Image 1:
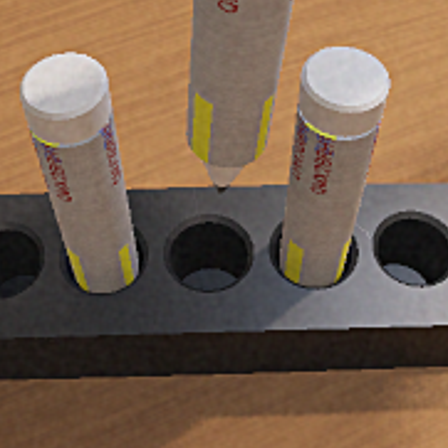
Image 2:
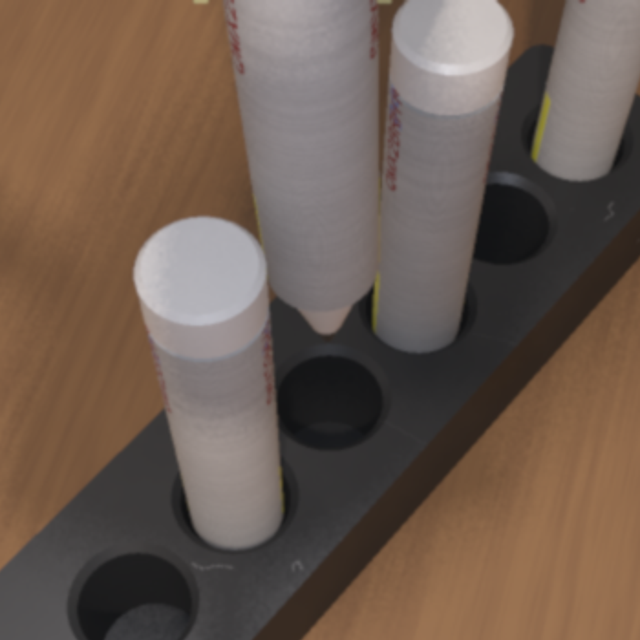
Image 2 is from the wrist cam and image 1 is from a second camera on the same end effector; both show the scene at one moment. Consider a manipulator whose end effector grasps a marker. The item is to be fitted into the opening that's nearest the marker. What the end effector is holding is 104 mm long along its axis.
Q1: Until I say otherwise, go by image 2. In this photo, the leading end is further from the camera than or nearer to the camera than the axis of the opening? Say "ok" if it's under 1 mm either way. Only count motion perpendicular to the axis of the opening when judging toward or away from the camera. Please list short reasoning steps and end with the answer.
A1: Image 2: leading end at (327, 337), opening at (329, 396)
Image 1: leading end at (220, 190), opening at (208, 252)
Let g be the gap along the axis, d the offset away from image 2's camera, and s the offset to the right in image 2
s ≈ -0.5 mm
In image 2 it looks 10.7 mm out along the axis: 0.51 g + 0.86 d = 10.7
In image 1 it looks 15.7 mm out along the axis: 0.5 g - 0.55 d + 0.67 s = 15.7
Solving: g = 27.7 mm, d = -4.0 mm
Answer: nearer

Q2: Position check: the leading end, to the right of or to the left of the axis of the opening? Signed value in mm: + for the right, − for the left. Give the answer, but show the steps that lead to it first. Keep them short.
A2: Leading end at (327, 337), opening at (329, 396)
Gap along the axis ≈ 27.8 mm
Pushed straight in, it lands at (327, 413)
Its miss has a component of 2.3 px to the left
Scale that way ≈ 4.86 px/mm
Offset = 2.3 / 4.86 = 0.5 mm
Answer: -0.5

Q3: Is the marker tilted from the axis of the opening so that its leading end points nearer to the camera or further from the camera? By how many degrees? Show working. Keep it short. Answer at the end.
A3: If it were straight, the marker would be seen about 34° from end-on
It's seen about 31° from end-on
Its top leans 34 - 31 = 3° nearer to the camera, so its leading end points further from the camera
Answer: further, 3°
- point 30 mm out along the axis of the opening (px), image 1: (207, 193)
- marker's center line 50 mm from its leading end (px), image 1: (236, 57)
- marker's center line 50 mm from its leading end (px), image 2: (313, 154)
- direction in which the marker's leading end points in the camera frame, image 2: [0.07, 0.36, 0.93]
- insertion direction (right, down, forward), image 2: [0.02, 0.40, 0.92]
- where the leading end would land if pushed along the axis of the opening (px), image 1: (220, 245)
